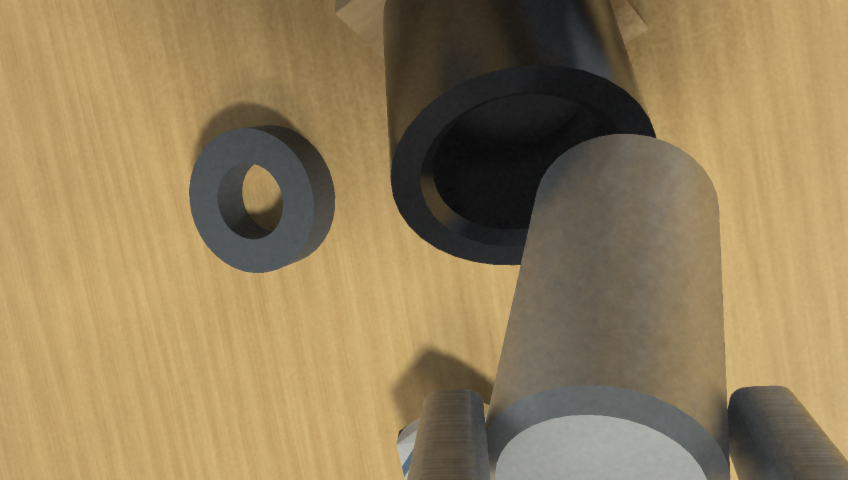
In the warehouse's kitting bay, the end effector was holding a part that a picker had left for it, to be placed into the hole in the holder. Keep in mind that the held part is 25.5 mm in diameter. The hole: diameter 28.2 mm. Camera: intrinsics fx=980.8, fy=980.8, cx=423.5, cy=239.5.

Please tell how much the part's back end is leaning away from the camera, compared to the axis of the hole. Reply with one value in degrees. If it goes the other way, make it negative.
-13
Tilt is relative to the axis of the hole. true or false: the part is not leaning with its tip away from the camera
false
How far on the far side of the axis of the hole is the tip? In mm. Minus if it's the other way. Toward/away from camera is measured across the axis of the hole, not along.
-1.3
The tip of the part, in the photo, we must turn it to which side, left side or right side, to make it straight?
left
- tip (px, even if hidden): (625, 204)
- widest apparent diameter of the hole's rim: 182 px
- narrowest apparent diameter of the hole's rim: 132 px
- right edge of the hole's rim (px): (613, 152)
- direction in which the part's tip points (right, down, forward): [0.21, -0.59, 0.78]
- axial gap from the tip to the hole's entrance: 12.5 mm
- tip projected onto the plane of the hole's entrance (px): (609, 147)
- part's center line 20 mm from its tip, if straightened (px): (656, 311)
